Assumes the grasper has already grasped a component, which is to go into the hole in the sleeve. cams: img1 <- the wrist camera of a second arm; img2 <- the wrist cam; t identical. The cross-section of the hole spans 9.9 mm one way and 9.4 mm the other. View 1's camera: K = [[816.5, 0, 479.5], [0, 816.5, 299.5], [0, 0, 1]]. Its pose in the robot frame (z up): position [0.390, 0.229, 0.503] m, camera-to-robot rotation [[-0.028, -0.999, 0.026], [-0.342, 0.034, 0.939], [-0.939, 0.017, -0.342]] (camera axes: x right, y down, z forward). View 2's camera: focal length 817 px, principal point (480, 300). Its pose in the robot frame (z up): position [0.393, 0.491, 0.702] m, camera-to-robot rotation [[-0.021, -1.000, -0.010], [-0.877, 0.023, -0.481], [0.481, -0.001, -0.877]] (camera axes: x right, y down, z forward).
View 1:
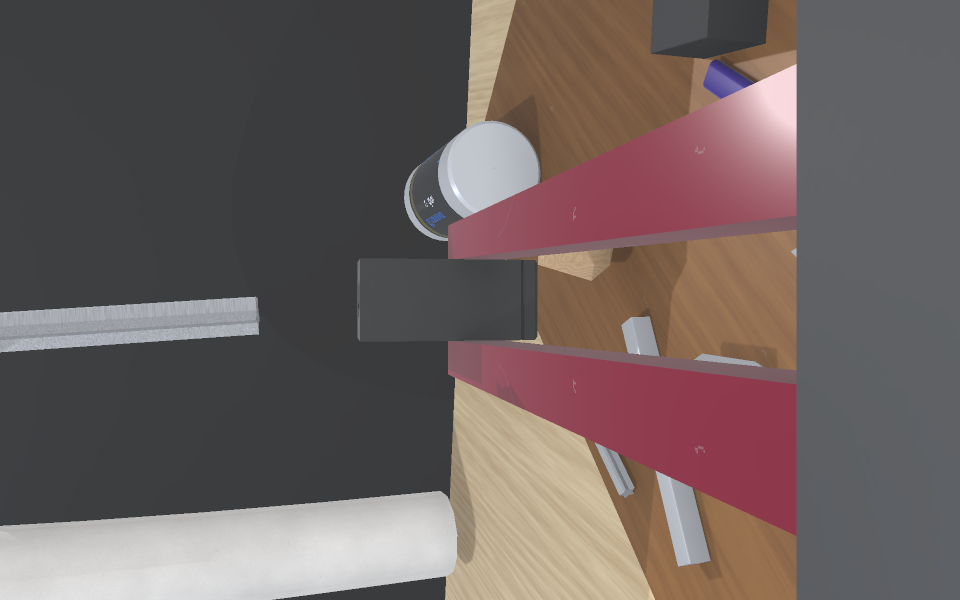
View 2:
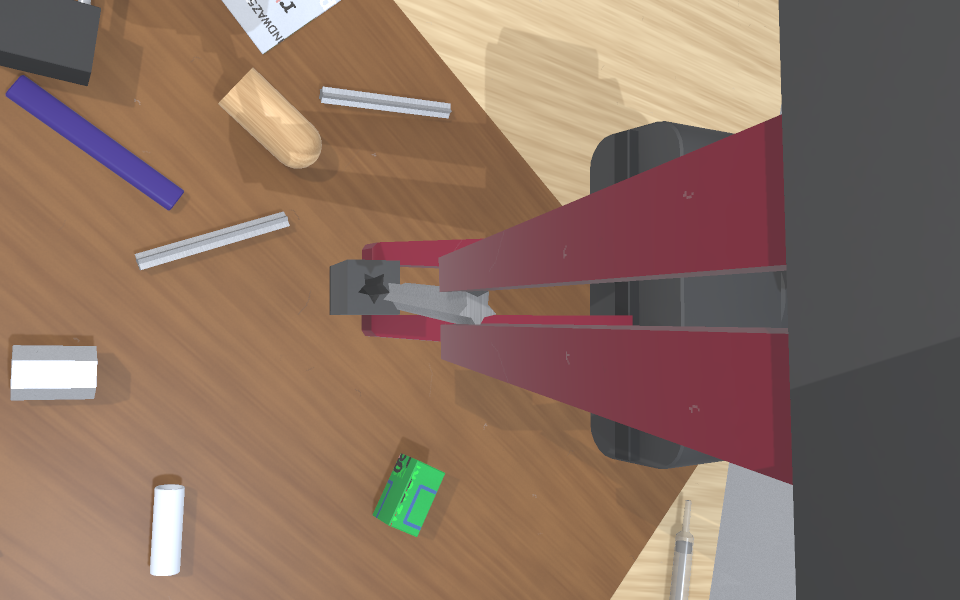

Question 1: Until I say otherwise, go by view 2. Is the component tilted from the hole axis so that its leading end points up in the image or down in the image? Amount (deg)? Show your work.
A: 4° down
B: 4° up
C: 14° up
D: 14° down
Leading end at (397, 294)
50 mm back along its center line: (448, 303)
If it were straight, that would be at (448, 289)
The difference has a component of 14.3 px down in the image
At about 4.46 px/mm, that's 14.3 / 4.46 = 3.2 mm
Its back end leans asin(3.2 / 50) = 4° that way, so its leading end points up in the image
Final answer: B
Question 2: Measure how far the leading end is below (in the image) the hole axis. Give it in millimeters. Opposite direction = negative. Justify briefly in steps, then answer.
Leading end at (397, 294), hole at (374, 287)
Gap along the axis ≈ 20.4 mm
Pushed straight in, it lands at (381, 296)
Its miss has a component of 9.1 px down in the image
Scale that way ≈ 3.27 px/mm
Offset = 9.1 / 3.27 = 2.8 mm
Final answer: 2.8
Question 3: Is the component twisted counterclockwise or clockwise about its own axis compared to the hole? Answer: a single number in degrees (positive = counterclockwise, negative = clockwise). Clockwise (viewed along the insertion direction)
2
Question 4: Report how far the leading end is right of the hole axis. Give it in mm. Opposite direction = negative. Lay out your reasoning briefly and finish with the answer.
Leading end at (397, 294), hole at (374, 287)
Gap along the axis ≈ 20.4 mm
Pushed straight in, it lands at (381, 296)
Its miss has a component of 7.7 px right
Scale that way ≈ 3.23 px/mm
Offset = 7.7 / 3.23 = 2.4 mm
Final answer: 2.4
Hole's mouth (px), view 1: (358, 300)
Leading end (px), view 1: (257, 313)
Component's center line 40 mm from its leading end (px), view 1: (45, 327)
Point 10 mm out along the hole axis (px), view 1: (310, 300)
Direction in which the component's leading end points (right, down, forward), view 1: [0.98, -0.06, 0.18]
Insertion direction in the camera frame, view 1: [0.98, 0.00, 0.18]
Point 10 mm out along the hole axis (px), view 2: (381, 286)
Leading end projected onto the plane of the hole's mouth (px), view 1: (359, 313)
